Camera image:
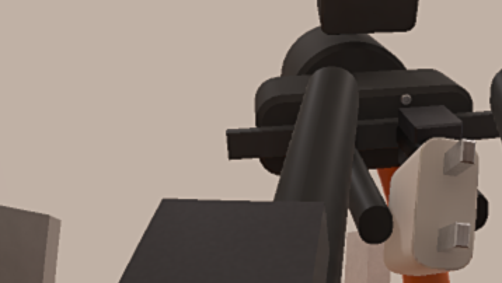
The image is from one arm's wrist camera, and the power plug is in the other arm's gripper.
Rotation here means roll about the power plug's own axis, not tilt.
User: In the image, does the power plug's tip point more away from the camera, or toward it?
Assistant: Toward
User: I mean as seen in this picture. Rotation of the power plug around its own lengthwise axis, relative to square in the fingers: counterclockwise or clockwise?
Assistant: Clockwise
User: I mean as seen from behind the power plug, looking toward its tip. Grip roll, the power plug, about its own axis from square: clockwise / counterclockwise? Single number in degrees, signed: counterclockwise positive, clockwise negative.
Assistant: 13.8
